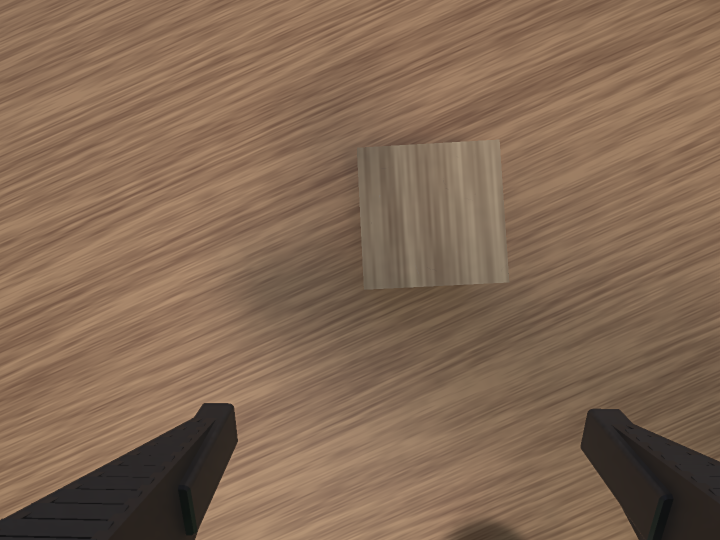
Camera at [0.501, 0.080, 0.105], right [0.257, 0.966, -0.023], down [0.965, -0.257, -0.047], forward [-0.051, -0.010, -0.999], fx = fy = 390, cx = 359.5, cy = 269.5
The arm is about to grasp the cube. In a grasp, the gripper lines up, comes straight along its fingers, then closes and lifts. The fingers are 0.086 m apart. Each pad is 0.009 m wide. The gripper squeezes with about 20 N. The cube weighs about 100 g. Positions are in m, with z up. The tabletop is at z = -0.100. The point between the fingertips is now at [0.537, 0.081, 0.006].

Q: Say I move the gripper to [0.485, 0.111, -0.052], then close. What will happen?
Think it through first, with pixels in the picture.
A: Open fingertips: [325, 229] and [539, 230]
Their height above the table: 0.048 m
Way in: clear.
The fingers overlap it by 0.010 m from their tips.
Width at the pads: 0.055 m
Once gripped, the pads press on it head-on.
Weight: about 100 g
Center of mass: [422, 225]
The pads can hold that.
Answer: It's held firmly, and lifts cleanly.

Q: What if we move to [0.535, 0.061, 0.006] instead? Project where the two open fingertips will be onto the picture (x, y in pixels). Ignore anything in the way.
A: [159, 436] and [503, 441]

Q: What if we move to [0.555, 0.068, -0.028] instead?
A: [248, 449] and [504, 454]

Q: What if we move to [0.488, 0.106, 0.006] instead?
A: [283, 210] and [622, 211]

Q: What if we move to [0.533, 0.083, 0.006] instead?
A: [239, 407] and [585, 412]
